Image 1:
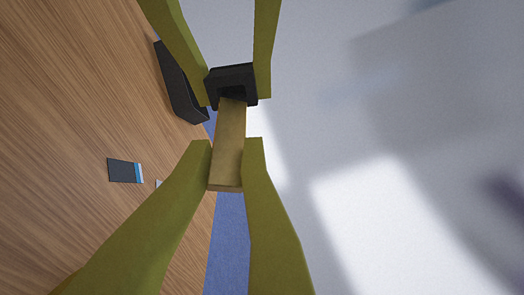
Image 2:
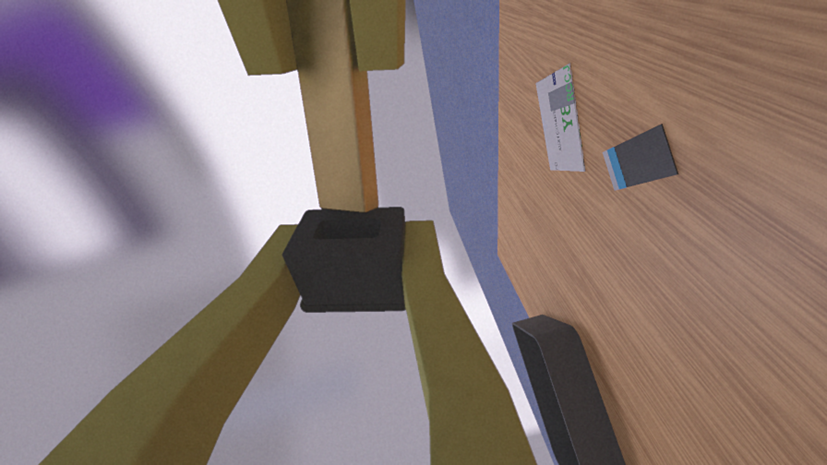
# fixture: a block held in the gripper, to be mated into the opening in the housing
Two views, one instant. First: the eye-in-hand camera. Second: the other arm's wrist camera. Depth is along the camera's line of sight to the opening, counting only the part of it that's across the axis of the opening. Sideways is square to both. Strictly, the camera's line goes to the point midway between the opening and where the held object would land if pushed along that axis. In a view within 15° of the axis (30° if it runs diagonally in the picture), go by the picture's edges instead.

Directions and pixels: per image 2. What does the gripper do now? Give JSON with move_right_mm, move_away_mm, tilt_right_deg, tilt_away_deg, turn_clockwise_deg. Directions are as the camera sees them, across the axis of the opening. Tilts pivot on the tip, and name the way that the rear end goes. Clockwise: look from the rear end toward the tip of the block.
{"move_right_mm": -1.7, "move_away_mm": -5.6, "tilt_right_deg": -6, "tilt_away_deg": -18, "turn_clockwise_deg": -24}
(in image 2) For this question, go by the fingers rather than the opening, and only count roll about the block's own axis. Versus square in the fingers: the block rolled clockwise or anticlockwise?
Clockwise
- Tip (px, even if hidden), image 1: (232, 103)
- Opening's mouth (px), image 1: (231, 93)
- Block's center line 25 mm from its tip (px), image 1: (230, 132)
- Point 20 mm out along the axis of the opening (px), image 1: (226, 105)
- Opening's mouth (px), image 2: (348, 228)
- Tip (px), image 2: (349, 208)
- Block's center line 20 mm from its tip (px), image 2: (340, 138)
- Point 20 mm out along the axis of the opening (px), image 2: (332, 166)
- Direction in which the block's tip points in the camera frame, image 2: [0.04, 0.94, 0.34]
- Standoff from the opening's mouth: 3 mm
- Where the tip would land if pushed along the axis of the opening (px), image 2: (351, 217)
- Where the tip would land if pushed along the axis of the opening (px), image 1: (233, 101)
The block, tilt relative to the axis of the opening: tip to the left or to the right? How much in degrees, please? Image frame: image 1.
11° left
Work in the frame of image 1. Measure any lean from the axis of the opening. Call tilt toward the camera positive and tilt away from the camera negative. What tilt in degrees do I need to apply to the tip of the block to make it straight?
-16°
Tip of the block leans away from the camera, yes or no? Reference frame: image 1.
No
